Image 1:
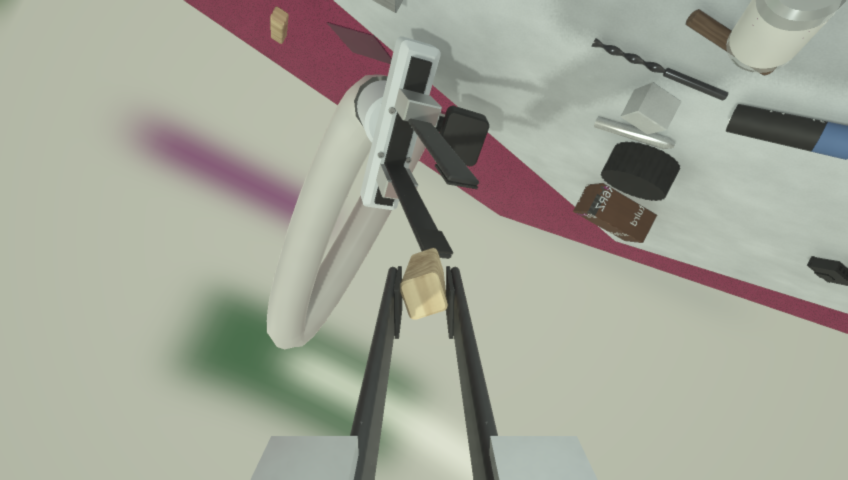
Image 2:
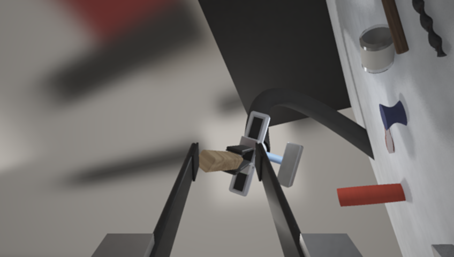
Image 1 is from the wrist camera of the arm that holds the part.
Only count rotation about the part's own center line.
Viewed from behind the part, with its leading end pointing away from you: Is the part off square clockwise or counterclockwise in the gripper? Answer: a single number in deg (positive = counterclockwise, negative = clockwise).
18
